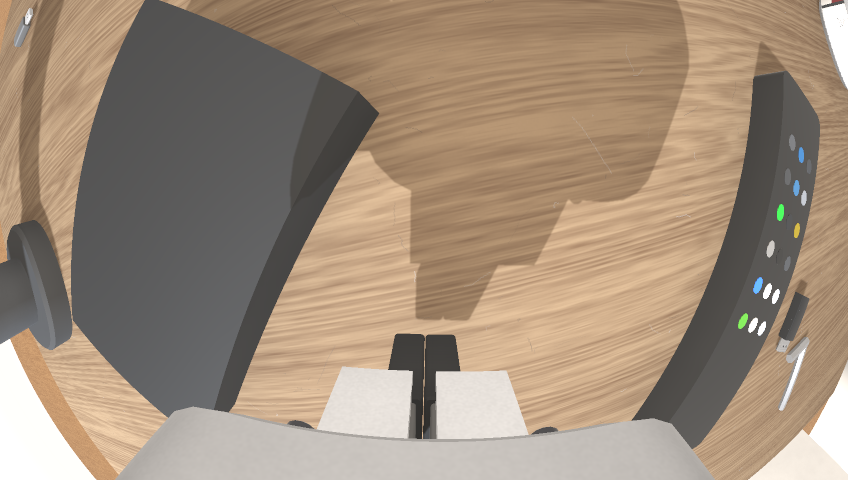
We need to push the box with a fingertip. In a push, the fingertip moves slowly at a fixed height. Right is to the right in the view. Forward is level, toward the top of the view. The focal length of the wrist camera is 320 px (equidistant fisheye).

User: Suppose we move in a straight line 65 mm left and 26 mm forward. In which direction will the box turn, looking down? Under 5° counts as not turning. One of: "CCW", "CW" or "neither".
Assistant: neither
